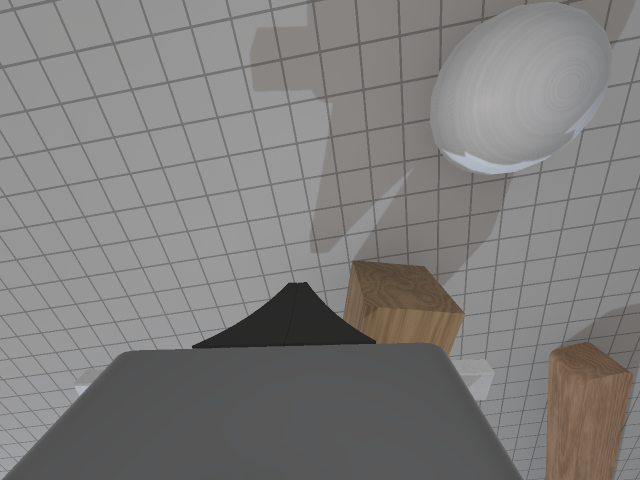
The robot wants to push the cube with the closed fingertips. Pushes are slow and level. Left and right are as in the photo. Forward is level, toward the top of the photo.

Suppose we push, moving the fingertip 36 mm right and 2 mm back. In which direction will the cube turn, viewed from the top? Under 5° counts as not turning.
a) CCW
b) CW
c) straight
b

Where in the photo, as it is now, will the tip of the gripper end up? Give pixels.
(364, 292)

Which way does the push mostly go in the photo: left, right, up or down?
right

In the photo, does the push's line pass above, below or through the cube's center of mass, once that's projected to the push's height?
Above it
